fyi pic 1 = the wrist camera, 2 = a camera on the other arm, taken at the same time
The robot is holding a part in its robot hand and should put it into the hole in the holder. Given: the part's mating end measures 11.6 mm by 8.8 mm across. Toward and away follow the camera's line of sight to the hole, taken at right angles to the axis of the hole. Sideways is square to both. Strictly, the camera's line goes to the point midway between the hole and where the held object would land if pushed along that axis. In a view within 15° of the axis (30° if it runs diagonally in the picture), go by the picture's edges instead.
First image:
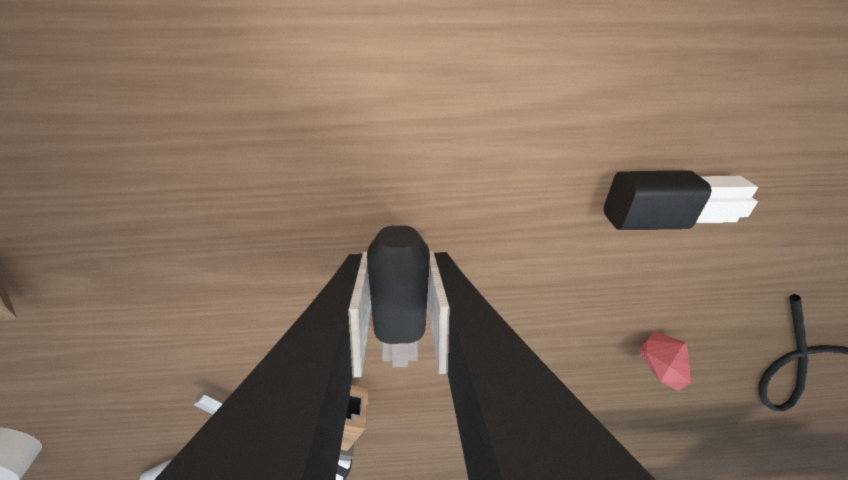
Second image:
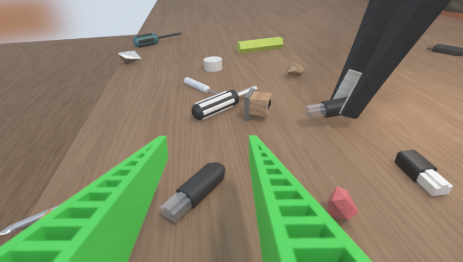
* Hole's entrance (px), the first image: (345, 403)
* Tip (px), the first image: (400, 352)
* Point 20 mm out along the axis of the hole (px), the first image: (366, 374)
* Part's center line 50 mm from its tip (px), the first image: (398, 243)
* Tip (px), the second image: (307, 112)
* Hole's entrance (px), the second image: (269, 104)
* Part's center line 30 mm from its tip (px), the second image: (339, 106)
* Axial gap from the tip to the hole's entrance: 35.8 mm
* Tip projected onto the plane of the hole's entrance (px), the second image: (268, 107)
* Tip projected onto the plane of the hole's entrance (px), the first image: (359, 406)
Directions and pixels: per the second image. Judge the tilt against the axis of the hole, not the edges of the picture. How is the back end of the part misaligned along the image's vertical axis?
Tilted up
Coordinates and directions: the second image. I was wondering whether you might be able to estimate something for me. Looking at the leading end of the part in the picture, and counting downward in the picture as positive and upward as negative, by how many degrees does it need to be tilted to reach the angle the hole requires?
-17°
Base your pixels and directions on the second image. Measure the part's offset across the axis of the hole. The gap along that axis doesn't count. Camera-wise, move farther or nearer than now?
Farther
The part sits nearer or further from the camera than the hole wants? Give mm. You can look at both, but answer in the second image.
Nearer, 4.8 mm.
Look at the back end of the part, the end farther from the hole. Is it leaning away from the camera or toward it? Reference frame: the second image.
Away
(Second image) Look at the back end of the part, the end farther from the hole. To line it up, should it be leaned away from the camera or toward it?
Toward it
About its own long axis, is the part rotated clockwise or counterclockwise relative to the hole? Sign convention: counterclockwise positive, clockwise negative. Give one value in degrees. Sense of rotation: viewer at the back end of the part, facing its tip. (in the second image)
1
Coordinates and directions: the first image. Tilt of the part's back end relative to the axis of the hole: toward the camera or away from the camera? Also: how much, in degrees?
Toward, 19°
